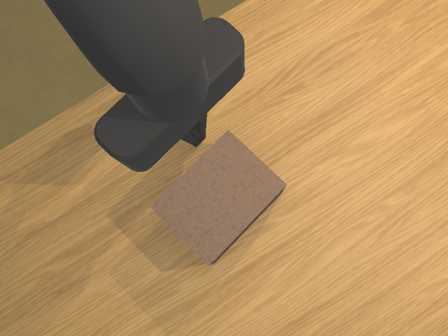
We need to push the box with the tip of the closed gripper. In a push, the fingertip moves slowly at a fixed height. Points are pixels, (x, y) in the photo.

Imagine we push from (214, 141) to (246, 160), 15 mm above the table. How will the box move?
It slides, and turns clockwise by about 25° (seen from above).
